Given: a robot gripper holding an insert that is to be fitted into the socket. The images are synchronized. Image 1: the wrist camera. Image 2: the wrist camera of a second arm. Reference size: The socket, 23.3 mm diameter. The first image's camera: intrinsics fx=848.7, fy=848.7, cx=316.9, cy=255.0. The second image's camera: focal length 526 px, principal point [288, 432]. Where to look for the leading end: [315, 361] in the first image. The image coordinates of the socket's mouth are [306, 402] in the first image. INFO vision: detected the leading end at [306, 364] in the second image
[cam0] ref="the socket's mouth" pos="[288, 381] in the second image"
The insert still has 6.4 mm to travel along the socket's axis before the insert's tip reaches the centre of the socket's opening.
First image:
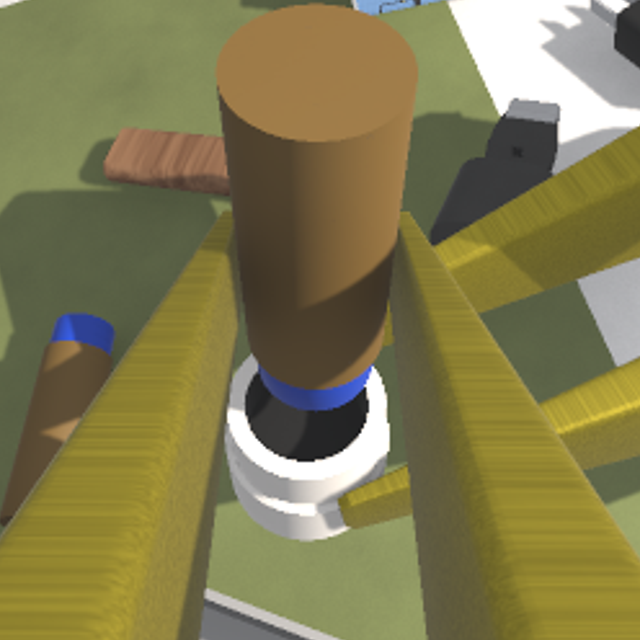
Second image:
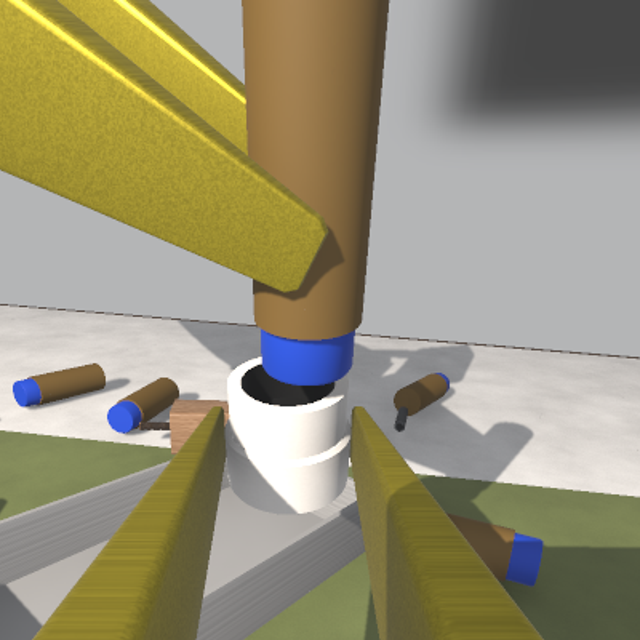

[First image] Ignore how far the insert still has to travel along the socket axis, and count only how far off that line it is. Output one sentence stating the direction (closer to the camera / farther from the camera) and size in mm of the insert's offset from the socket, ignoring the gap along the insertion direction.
The insert is 5 mm farther from the camera.
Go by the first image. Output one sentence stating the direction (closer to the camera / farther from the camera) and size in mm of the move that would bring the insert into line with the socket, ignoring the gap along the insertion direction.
Move it 5 mm closer to the camera.
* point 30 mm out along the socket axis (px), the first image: [305, 318]
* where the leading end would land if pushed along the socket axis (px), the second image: [306, 388]
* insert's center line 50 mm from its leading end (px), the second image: [312, 115]
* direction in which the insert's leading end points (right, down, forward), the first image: [0.00, 0.59, 0.81]
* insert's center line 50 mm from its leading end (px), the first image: [316, 183]
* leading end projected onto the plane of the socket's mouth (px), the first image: [315, 377]
